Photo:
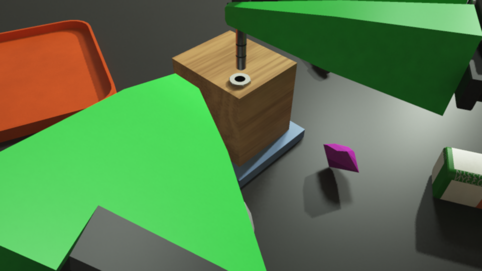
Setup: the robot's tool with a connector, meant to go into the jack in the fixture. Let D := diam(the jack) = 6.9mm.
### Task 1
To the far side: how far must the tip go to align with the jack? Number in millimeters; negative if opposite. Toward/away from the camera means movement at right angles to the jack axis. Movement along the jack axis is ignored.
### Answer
0.2

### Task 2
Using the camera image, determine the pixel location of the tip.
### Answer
(241, 68)

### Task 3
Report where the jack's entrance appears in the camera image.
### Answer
(239, 78)

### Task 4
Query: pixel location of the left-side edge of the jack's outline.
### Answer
(234, 78)

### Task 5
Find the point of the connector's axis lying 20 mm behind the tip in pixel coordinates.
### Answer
(241, 38)

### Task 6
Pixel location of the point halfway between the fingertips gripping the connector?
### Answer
(230, 6)

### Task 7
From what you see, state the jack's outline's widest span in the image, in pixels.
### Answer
11 px

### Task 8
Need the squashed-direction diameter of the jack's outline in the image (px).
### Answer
6 px

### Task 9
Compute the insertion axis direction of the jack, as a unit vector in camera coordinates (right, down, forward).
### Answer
[0.00, 0.73, 0.69]

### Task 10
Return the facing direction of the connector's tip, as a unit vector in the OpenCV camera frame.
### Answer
[-0.01, 0.74, 0.68]

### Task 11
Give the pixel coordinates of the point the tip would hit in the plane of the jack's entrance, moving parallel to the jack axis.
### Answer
(241, 79)

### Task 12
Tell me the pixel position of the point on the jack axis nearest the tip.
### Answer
(239, 68)
